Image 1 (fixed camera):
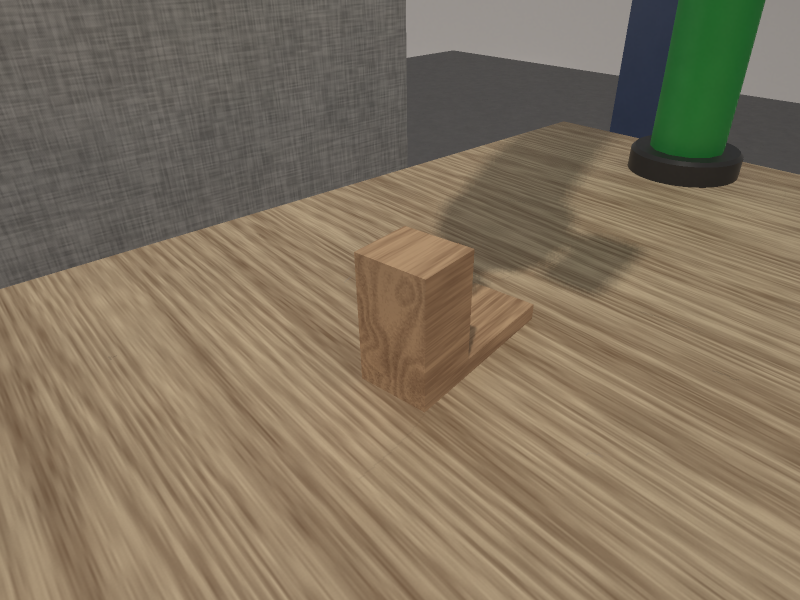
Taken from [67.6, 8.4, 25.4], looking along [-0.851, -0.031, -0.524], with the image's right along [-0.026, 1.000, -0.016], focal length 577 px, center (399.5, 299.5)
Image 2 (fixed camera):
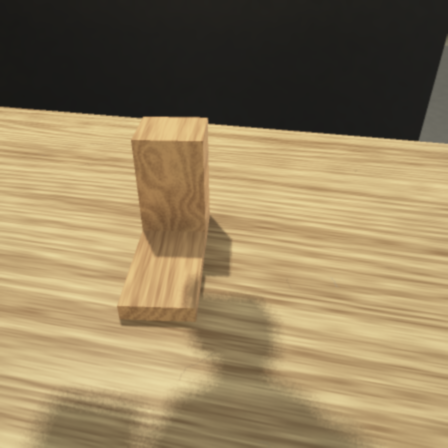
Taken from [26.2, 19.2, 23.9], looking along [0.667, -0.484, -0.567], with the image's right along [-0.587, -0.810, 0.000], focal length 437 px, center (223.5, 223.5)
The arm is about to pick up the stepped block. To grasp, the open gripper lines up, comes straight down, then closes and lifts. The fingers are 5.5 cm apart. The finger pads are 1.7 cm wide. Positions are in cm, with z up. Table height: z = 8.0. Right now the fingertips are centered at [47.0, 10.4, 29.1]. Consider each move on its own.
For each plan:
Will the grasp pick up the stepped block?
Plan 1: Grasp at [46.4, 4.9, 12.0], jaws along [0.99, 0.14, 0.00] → No.
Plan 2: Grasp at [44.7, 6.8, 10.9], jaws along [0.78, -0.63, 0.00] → Yes.
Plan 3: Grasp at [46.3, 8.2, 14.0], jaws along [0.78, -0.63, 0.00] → Yes.
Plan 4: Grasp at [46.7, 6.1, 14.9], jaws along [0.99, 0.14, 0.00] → No.
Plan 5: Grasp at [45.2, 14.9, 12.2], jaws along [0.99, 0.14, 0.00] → No.
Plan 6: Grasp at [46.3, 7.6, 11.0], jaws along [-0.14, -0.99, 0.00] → No.
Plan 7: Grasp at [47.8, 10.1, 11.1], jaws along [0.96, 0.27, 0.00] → No.
